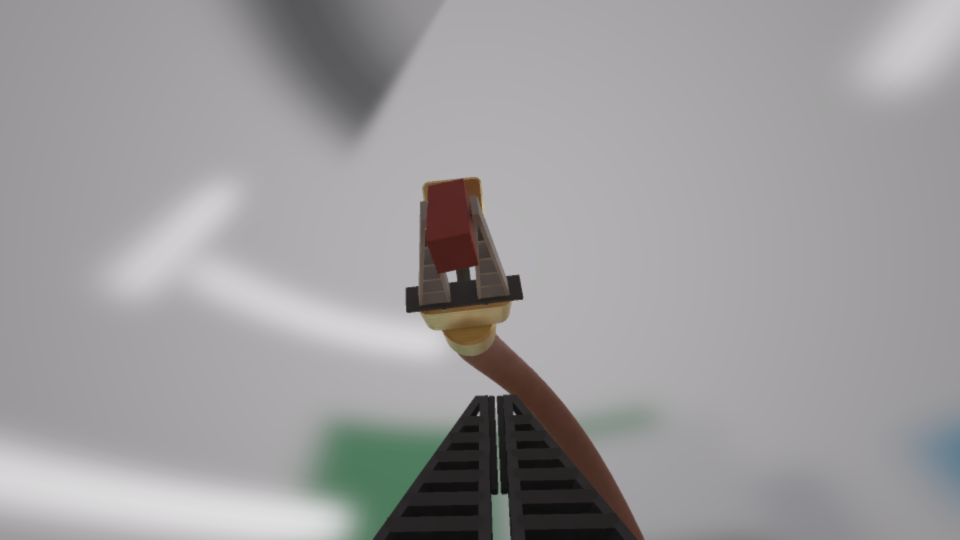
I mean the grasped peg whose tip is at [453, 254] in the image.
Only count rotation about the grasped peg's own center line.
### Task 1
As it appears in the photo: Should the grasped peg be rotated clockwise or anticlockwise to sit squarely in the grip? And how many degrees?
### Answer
Clockwise, 7°
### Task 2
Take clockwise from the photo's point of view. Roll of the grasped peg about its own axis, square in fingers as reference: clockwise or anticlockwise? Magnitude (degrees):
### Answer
Anticlockwise, 7°
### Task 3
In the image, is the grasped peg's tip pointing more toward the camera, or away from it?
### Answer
Toward
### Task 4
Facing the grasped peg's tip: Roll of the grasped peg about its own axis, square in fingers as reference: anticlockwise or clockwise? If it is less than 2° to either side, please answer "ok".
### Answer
Anticlockwise
